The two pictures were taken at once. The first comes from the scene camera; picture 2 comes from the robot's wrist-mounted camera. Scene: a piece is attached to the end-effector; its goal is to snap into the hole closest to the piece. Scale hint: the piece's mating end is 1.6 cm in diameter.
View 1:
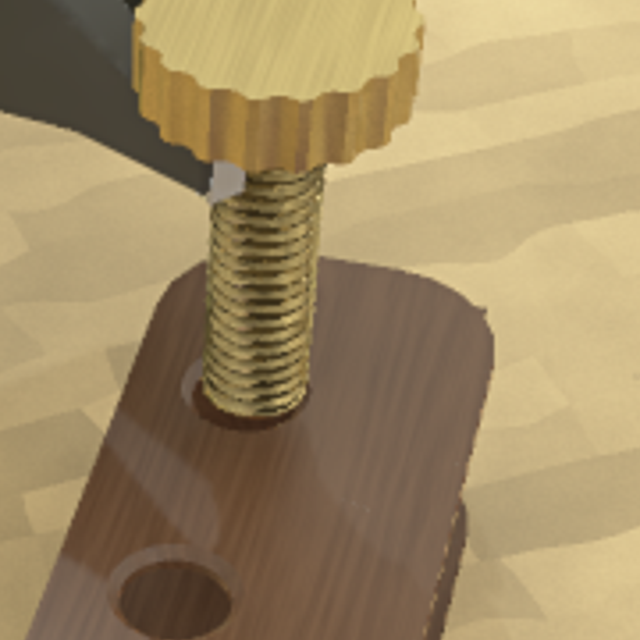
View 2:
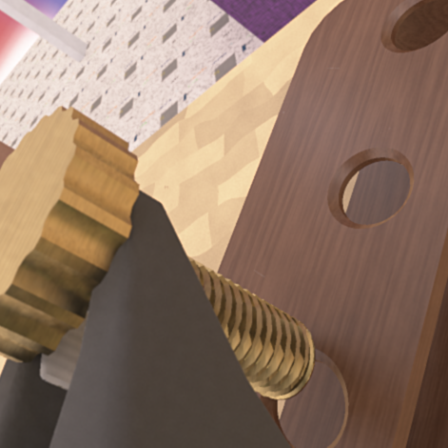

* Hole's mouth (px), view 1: [246, 388]
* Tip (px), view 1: [254, 387]
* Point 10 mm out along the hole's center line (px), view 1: [249, 337]
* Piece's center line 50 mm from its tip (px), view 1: [273, 104]
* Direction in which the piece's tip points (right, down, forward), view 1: [0.01, 0.65, 0.76]
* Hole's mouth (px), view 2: [300, 400]
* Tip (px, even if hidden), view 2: [282, 357]
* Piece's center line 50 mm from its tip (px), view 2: [76, 247]
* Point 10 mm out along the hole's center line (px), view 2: [264, 381]
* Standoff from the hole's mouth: 5.4 mm
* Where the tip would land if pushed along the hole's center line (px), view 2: [301, 367]
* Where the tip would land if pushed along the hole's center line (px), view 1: [252, 414]
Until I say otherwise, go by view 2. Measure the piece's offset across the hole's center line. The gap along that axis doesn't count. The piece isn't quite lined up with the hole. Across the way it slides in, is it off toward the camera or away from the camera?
away
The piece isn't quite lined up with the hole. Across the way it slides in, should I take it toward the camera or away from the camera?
toward
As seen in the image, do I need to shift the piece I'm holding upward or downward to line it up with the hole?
downward
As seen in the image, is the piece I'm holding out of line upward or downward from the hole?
upward
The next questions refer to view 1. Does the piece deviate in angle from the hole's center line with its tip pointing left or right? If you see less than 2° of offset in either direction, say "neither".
neither
